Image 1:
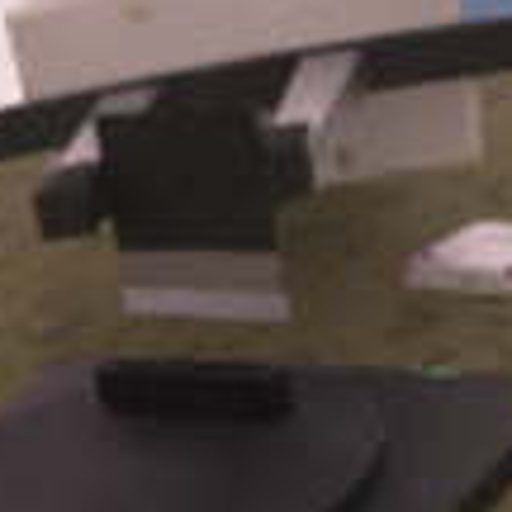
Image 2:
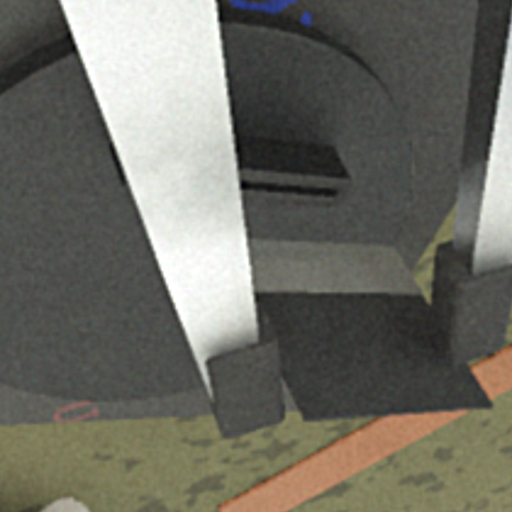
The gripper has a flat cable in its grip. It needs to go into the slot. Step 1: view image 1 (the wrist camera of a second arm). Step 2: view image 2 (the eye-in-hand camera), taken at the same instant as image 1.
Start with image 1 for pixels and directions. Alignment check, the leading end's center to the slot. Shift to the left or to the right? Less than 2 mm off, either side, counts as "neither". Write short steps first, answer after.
Leading end at (205, 315), slot at (185, 365)
Gap along the axis ≈ 9.1 mm
Pushed straight in, it lands at (218, 371)
Its miss has a component of 31.1 px to the right
Scale that way ≈ 6.55 px/mm
Offset = 31.1 / 6.55 = 4.7 mm
Answer: left
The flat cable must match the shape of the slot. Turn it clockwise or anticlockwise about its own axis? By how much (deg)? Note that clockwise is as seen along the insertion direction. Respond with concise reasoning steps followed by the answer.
Across its leading end, its midline runs from (131, 311) to (286, 319)
Matched to the slot, that would run from (130, 312) to (287, 319)
So it's rolled about 1° clockwise
Answer: 1° anticlockwise
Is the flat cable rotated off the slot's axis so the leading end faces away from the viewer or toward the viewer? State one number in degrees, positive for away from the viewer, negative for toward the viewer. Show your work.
If it were straight, the flat cable would be seen about 73° from end-on
It's seen about 74° from end-on
Its tail end leans 74 - 73 = 1° away from the viewer, so its leading end points toward the viewer
Answer: -1
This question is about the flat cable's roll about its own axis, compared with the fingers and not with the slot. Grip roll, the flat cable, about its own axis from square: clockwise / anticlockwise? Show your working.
Across its leading end, its midline runs from (131, 311) to (286, 319)
Square in the fingers, that would run from (112, 325) to (301, 305)
So it's rolled about 27° clockwise
Answer: clockwise
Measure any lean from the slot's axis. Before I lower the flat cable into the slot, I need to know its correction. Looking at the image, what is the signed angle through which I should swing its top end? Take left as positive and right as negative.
3°
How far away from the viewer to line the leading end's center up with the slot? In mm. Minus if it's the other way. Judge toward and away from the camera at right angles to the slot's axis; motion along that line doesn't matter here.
6.1
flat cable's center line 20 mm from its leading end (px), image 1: (183, 185)
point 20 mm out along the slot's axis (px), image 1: (155, 243)
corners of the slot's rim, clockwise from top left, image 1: (107, 364), (113, 360), (268, 366), (263, 370)
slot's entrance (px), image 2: (244, 186)
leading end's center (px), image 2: (308, 244)
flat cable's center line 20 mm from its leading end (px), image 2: (367, 347)
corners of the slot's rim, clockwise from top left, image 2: (144, 173), (338, 190), (333, 199), (140, 182)
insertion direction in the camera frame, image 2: [-0.36, -0.78, 0.52]
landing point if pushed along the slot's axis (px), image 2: (287, 200)
